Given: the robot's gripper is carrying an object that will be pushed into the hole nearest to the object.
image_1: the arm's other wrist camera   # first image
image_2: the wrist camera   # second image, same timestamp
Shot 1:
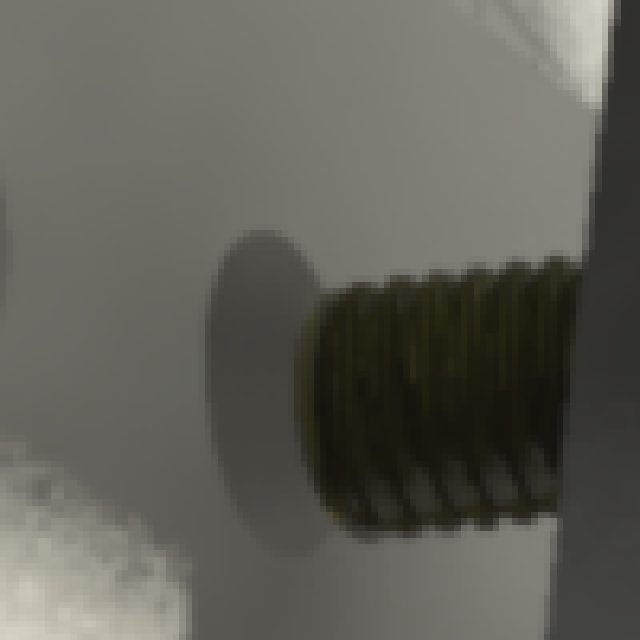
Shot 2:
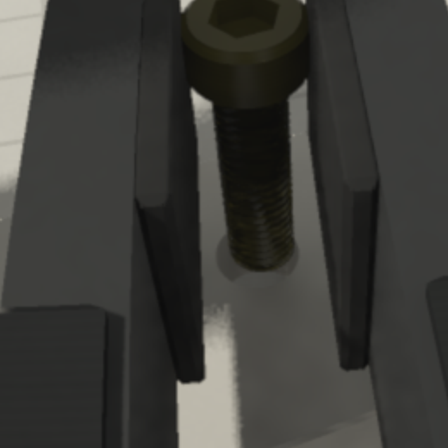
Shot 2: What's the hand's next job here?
It's lined up and straight, so guide it straight in.
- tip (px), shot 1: (346, 414)
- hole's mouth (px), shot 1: (280, 393)
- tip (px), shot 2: (261, 247)
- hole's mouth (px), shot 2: (257, 254)
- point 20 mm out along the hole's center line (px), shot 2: (243, 93)
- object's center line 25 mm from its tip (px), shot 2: (245, 30)
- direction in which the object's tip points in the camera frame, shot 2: [-0.01, 0.77, 0.64]
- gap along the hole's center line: 1.5 mm
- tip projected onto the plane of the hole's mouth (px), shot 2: (262, 257)
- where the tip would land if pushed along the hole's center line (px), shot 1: (286, 421)
